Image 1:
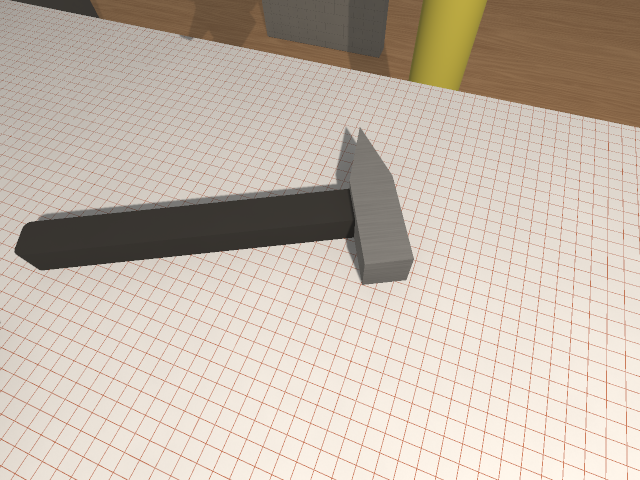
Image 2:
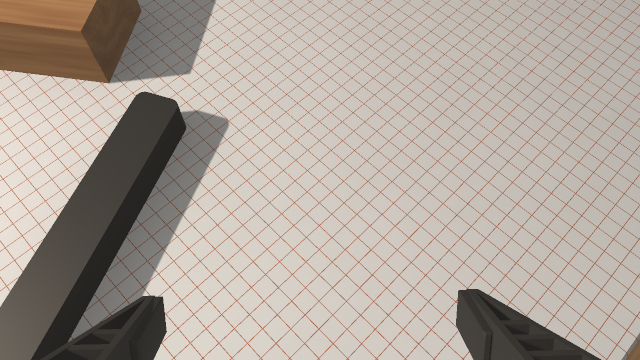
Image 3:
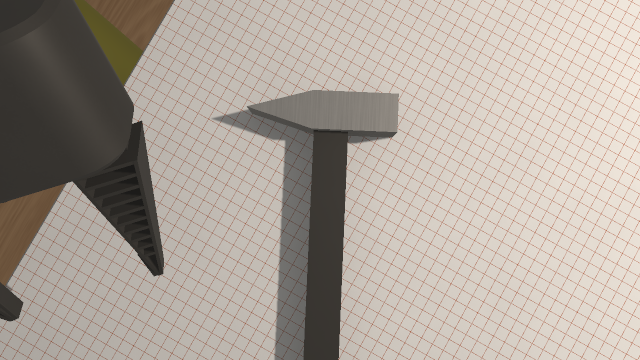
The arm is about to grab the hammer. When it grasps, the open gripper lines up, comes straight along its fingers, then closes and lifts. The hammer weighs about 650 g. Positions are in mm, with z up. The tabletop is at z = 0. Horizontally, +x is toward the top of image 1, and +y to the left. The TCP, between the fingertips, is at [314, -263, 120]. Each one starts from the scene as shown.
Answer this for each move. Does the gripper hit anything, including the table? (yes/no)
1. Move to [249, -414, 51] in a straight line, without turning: no
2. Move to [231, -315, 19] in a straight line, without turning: yes
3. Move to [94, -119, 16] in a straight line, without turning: yes
